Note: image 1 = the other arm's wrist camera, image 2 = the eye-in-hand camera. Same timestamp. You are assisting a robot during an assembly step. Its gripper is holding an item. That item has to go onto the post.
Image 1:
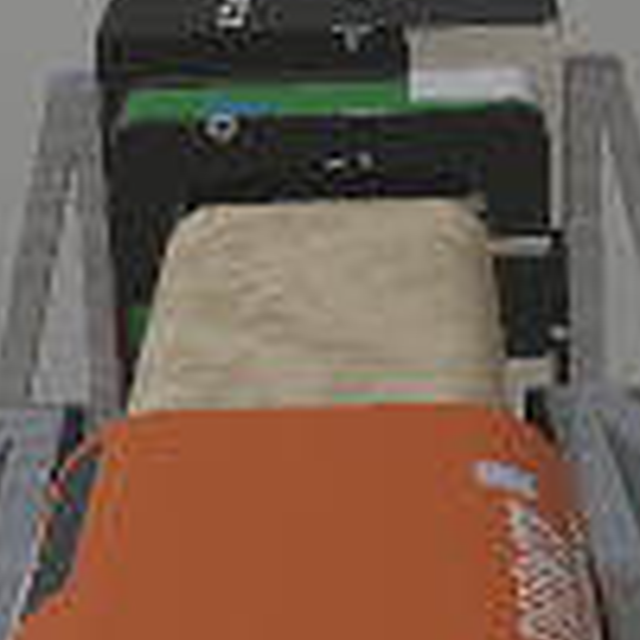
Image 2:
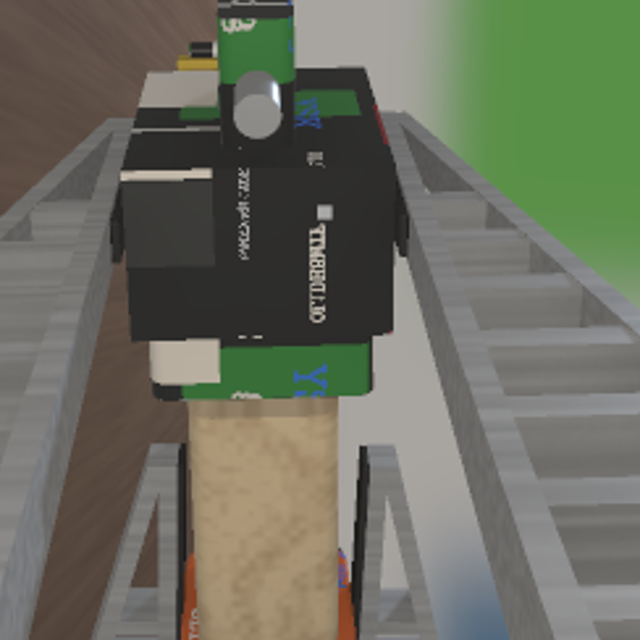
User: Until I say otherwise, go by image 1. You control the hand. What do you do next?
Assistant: It's lined up and straight, so slide it straight on.
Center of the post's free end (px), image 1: (332, 355)
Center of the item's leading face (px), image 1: (334, 324)
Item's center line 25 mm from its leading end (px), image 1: (339, 213)
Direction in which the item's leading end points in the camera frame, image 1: [-0.04, 0.32, -0.95]
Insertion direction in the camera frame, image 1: [-0.04, 0.32, -0.95]
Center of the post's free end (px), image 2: (262, 371)
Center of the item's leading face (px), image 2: (262, 335)
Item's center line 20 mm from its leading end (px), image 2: (259, 211)
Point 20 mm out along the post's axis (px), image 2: (260, 249)
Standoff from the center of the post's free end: 6.0 mm
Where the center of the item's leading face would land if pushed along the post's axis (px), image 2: (262, 371)
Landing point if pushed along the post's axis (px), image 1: (332, 355)
